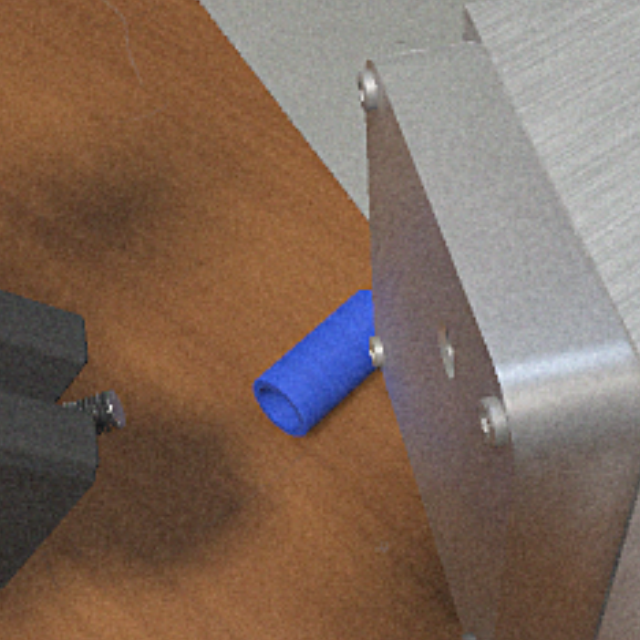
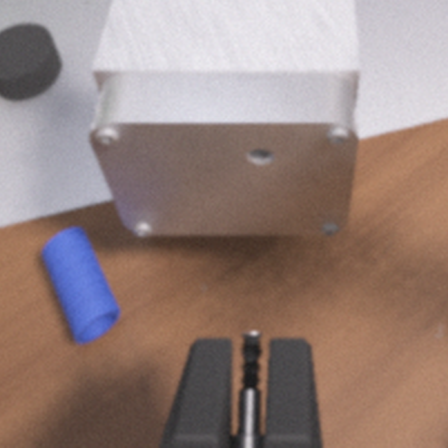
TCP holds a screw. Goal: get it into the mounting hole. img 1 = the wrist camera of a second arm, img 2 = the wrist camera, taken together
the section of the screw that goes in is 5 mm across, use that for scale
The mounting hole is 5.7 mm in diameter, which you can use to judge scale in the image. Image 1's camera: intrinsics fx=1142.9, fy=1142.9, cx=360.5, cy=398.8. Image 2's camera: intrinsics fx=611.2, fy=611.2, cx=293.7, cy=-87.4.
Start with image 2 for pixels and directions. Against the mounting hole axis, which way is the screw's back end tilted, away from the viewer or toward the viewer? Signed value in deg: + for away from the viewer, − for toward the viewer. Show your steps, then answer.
Tip at (252, 333)
10 mm back along its center line: (250, 393)
If it were straight, that would be at (249, 392)
The difference has a component of 2.5 px away from the viewer
At about 1.28 px/mm, that's 2.5 / 1.28 = 2.0 mm
Its back end leans asin(2.0 / 10) = 12° that way, so its tip points toward the viewer
So: 12

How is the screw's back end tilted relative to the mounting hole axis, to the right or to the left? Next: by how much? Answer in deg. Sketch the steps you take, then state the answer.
Tip at (252, 333)
10 mm back along its center line: (250, 393)
If it were straight, that would be at (249, 392)
The difference has a component of 0.8 px to the right
At about 5.0 px/mm, that's 0.8 / 5.0 = 0.2 mm
Its back end leans asin(0.2 / 10) = 1° that way, so its tip points to the left
So: Right, 1°
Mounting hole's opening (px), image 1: (446, 349)
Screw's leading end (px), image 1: (117, 408)
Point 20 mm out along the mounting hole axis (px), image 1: (286, 381)
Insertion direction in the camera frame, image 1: [0.97, -0.20, 0.11]
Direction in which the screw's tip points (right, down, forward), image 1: [0.95, -0.32, -0.04]
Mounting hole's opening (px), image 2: (260, 156)
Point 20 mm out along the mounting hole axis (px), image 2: (256, 236)
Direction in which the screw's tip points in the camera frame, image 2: [0.00, -0.78, 0.62]
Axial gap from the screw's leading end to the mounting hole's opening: 40.1 mm
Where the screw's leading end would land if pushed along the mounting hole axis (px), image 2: (260, 154)
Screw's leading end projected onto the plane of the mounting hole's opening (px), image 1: (446, 342)
